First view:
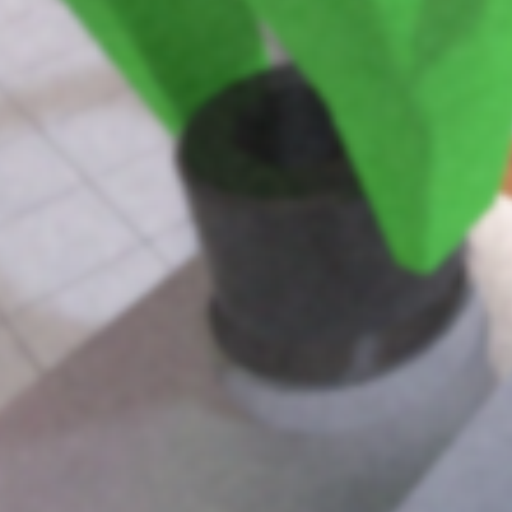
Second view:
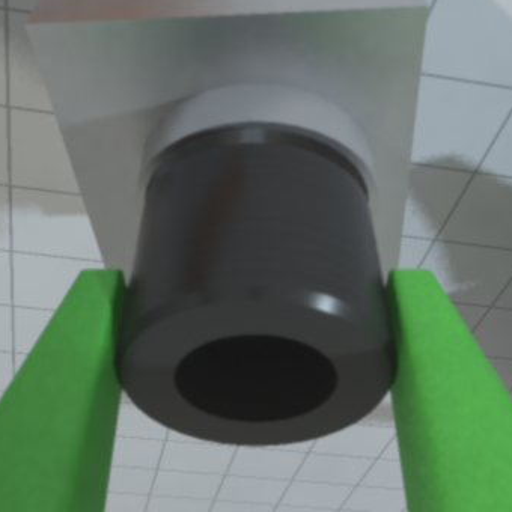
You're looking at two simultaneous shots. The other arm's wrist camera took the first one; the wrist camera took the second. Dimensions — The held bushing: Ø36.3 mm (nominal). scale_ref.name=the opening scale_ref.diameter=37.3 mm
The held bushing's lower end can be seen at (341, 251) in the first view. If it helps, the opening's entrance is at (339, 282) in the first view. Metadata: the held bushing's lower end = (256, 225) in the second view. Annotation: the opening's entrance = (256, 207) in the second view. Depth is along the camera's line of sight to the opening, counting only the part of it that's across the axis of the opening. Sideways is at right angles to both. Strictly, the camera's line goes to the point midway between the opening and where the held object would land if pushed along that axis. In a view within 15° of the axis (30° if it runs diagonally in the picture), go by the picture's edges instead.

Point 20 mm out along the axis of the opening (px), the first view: (310, 177)
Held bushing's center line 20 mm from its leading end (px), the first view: (317, 138)
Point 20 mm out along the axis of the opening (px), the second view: (256, 331)
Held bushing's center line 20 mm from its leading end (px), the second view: (255, 357)
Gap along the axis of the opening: 4.7 mm
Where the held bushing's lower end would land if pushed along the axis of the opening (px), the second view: (256, 200)
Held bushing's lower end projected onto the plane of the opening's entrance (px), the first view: (347, 275)

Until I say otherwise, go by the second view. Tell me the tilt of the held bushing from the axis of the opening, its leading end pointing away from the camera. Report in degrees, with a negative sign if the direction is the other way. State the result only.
3

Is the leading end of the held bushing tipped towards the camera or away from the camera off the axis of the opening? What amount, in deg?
Away, 3°

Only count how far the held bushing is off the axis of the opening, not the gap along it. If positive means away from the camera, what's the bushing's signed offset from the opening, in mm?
-1.8 mm

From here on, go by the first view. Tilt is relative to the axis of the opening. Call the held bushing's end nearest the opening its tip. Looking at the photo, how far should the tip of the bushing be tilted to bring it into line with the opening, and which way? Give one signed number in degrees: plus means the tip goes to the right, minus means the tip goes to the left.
2°

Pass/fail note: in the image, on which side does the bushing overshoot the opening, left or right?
Right

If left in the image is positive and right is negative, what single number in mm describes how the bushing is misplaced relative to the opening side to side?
-1.4 mm
